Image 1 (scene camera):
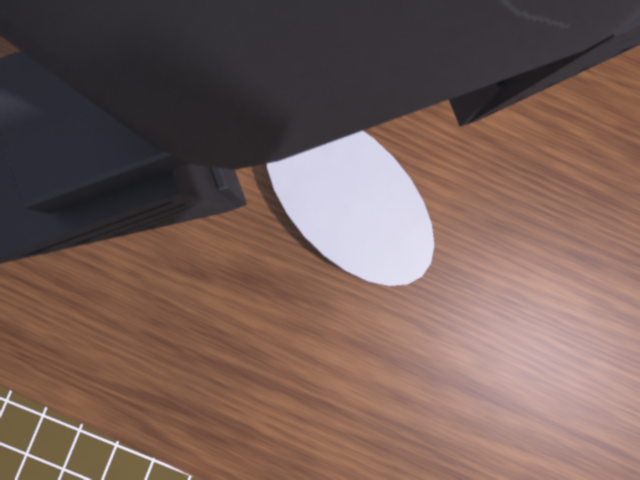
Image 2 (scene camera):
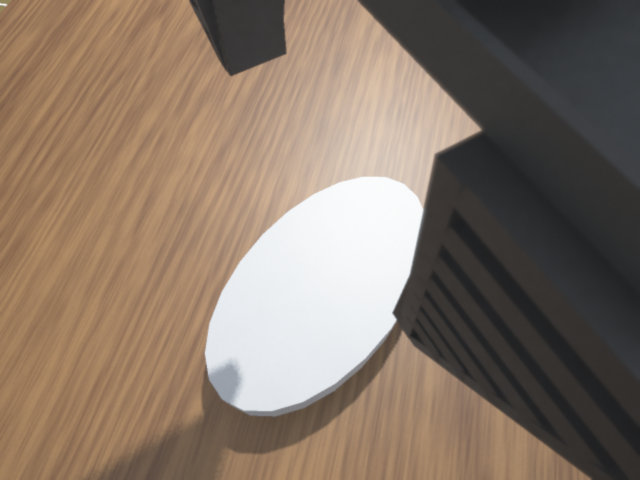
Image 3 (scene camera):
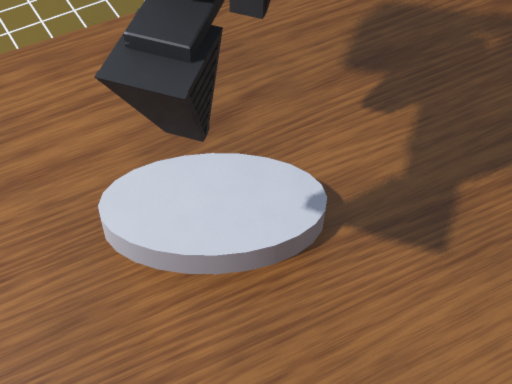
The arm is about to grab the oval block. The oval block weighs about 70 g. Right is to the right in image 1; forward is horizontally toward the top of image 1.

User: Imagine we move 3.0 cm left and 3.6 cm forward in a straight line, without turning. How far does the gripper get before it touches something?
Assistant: All the way
